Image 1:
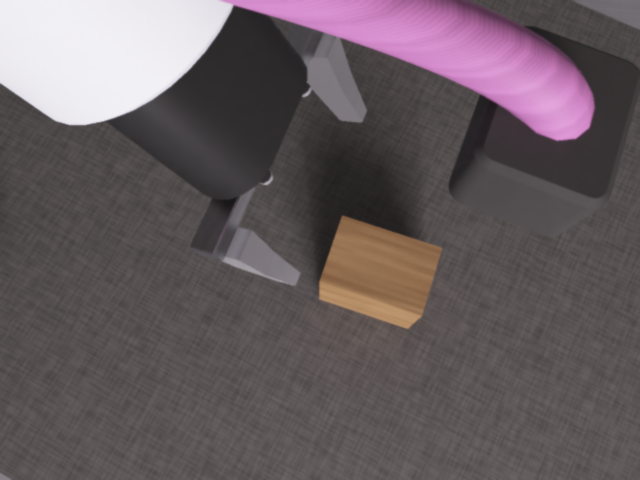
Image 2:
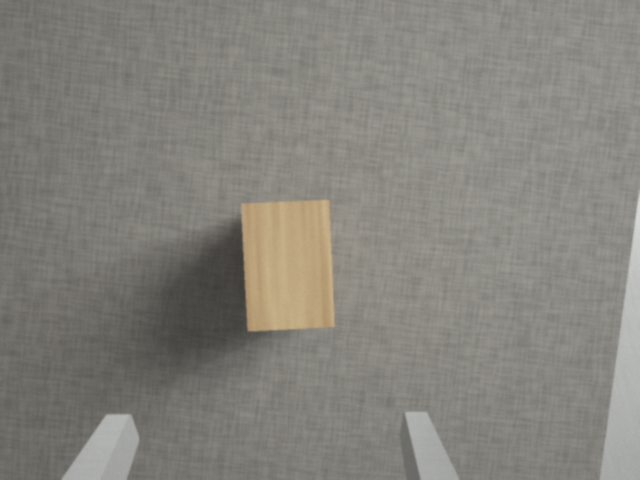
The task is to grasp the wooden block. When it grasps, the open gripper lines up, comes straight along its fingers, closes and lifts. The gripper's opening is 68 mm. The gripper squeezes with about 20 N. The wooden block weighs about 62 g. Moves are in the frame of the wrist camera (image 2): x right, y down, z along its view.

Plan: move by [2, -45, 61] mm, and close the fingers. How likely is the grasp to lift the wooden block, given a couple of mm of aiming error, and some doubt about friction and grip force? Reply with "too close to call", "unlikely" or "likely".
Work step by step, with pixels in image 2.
Open fingertips: [205, 245] and [376, 245]
Their height above the table: 61 mm
Way in: clear.
Between the pads: nothing. They close 6 mm short of it.
Answer: unlikely
